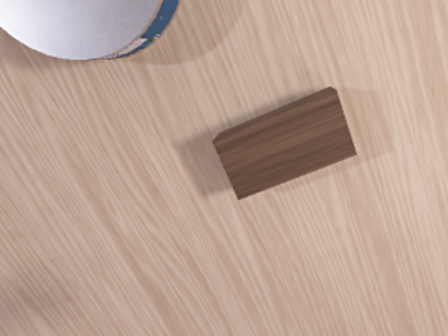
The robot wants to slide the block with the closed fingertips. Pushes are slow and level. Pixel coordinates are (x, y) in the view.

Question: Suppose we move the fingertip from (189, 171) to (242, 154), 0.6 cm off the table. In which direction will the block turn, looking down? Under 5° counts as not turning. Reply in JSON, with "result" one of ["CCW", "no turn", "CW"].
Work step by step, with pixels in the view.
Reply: In the view, it goes mostly right.
The center of mass is at (284, 143).
The push's line passes through the center of mass.
Pushing right, through the center of mass, slides it with almost no turn.
Answer: {"result": "no turn"}
